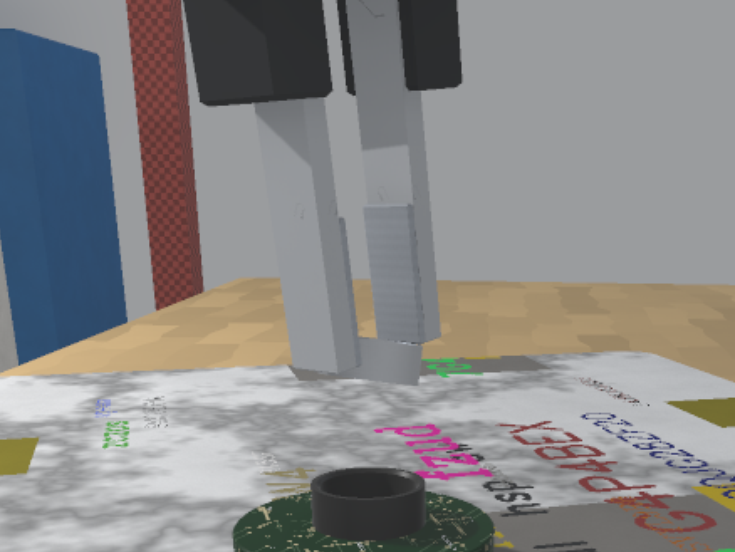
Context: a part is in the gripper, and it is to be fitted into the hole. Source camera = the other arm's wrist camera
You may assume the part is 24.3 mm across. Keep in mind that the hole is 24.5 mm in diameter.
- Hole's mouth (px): (368, 482)

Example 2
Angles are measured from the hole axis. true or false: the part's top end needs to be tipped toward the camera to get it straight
true

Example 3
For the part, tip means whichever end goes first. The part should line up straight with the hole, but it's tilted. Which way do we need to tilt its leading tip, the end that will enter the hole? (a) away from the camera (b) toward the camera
a
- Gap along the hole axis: 27.0 mm
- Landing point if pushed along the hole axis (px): (370, 486)

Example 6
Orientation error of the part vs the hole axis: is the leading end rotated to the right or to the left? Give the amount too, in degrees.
7° left

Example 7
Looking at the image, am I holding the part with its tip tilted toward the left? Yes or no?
Yes
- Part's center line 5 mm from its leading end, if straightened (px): (368, 358)
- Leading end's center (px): (368, 379)
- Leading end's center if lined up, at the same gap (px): (365, 376)
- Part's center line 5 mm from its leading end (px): (370, 358)
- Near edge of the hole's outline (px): (368, 496)
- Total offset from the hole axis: 4.0 mm
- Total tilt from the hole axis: 12°
